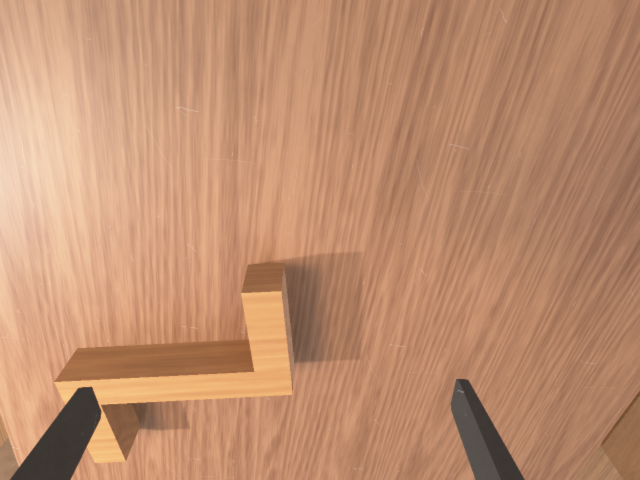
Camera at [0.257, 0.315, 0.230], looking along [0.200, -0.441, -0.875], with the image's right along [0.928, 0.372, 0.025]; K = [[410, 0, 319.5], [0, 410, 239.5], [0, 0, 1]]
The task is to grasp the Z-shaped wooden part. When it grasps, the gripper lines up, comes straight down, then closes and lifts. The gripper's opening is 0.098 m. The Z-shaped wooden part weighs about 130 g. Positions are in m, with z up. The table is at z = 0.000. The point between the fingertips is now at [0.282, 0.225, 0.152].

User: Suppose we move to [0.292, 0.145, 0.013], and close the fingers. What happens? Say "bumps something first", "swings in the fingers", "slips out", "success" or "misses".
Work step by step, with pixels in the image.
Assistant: Open fingertips: [191, 309] and [339, 306]
Their height above the table: 0.013 m
Way in: clear.
The fingers overlap it by 0.018 m from their tips.
Width at the pads: 0.024 m
Once gripped, the pads press on it head-on.
Weight: about 130 g
Center of mass: [182, 370], 0.083 m horizontally from the middle of where it's gripped
The pads can hold that.
Answer: success

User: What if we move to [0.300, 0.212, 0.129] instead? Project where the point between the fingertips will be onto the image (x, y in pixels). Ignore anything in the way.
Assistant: [318, 379]

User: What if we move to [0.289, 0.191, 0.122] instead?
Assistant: [270, 395]

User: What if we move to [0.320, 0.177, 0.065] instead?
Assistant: [324, 339]

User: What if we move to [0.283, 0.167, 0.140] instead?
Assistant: [229, 474]
